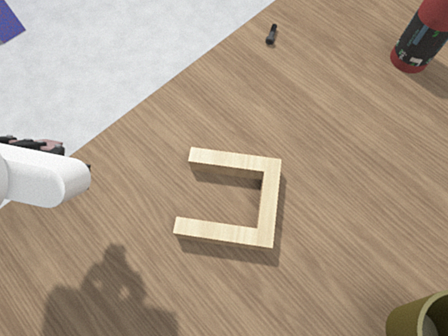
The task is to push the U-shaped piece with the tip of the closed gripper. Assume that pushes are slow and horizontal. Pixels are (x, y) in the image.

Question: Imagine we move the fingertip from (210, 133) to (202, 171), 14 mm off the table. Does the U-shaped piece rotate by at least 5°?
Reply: Yes
